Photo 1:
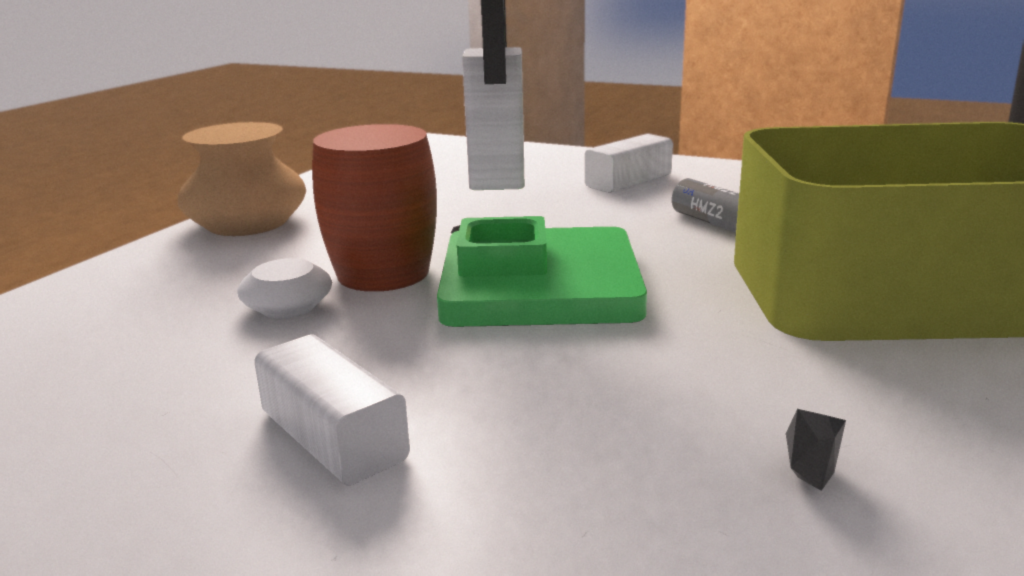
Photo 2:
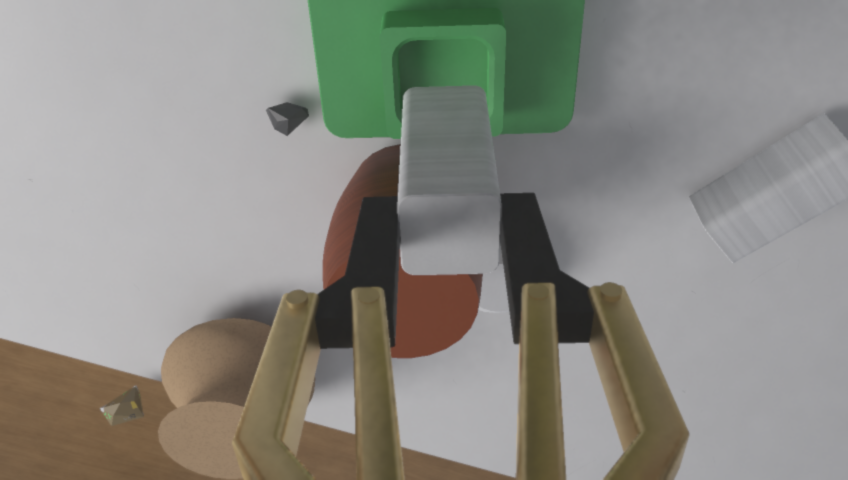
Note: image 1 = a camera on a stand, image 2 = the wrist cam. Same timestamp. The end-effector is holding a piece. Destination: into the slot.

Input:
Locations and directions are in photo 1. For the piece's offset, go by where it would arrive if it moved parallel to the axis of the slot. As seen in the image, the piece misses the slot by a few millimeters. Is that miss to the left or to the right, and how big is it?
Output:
To the left, 1 mm
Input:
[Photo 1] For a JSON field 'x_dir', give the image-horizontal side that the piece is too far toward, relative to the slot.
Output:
left
